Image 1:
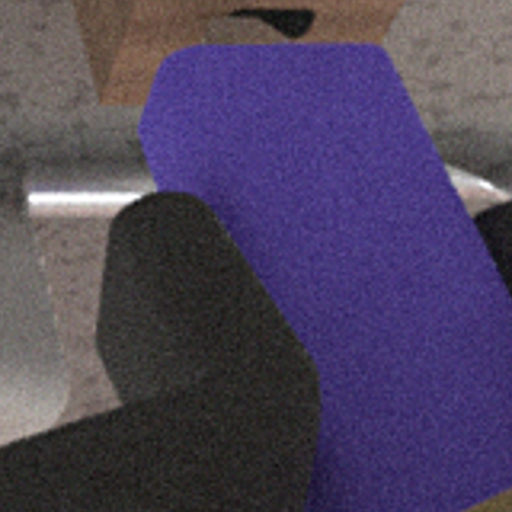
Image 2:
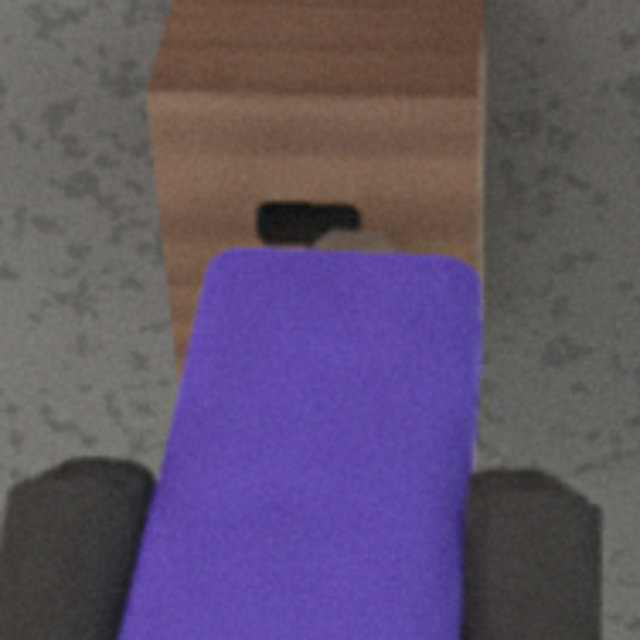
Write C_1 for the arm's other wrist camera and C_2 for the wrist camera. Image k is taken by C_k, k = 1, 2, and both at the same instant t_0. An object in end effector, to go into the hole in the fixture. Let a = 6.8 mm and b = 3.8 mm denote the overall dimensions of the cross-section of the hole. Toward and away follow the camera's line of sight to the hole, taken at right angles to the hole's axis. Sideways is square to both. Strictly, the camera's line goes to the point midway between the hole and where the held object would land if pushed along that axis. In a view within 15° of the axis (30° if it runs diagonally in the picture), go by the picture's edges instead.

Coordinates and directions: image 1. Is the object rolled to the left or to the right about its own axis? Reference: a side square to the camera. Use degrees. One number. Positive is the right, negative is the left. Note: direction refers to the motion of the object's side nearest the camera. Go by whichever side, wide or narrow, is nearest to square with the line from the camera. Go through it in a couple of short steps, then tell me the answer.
Across its tip, its midline runs from (206, 27) to (257, 26)
Square to the camera, that would run from (206, 35) to (257, 18)
So it's rolled about 28° to the right
Final answer: 28

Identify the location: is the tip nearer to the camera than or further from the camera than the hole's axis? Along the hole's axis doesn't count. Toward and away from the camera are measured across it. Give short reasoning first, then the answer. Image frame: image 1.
Image 1: tip at (231, 26), hole at (267, 24)
Image 2: tip at (357, 243), hole at (308, 224)
Let g be the gap along the axis, d the offset away from image 1's camera, and s the offset to the right in image 1
s ≈ -2.5 mm
In image 1 it looks -0.6 mm out along the axis: 0.8 g + 0.6 d + 0.01 s = -0.6
In image 2 it looks 0.7 mm out along the axis: 0.65 g - 0.61 d + 0.46 s = 0.7
Solving: g = 0.9 mm, d = -2.1 mm
Final answer: nearer

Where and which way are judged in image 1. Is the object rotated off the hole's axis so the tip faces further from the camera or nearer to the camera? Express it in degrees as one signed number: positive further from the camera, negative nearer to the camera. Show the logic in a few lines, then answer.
Tip at (231, 26)
30 mm back along its center line: (377, 377)
If it were straight, that would be at (361, 388)
The difference has a component of 6.4 px nearer to the camera
At about 7.47 px/mm, that's 6.4 / 7.47 = 0.9 mm
Its rear end leans asin(0.9 / 30) = 2° that way, so its tip points further from the camera
Final answer: 2

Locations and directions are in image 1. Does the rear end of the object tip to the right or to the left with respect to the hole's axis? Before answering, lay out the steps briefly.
Tip at (231, 26)
30 mm back along its center line: (377, 377)
If it were straight, that would be at (361, 388)
The difference has a component of 19.0 px to the right
At about 17.07 px/mm, that's 19.0 / 17.07 = 1.1 mm
Its rear end leans asin(1.1 / 30) = 2° that way, so its tip points to the left
Final answer: right
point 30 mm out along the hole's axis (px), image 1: (403, 381)
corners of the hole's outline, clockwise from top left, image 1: (229, 8), (319, 8), (304, 40), (216, 40)
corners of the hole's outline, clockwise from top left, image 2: (253, 200), (361, 202), (363, 249), (257, 246)
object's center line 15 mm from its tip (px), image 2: (330, 422)
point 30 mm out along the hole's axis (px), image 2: (247, 602)
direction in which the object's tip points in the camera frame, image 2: [0.04, -0.60, 0.80]
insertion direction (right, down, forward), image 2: [0.02, -0.57, 0.82]
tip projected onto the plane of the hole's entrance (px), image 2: (358, 234)
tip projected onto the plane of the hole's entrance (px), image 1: (228, 18)

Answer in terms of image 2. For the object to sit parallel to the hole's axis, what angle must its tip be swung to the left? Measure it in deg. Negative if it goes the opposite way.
1

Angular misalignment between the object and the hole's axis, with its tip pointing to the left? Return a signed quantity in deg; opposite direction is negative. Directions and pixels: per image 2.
-1
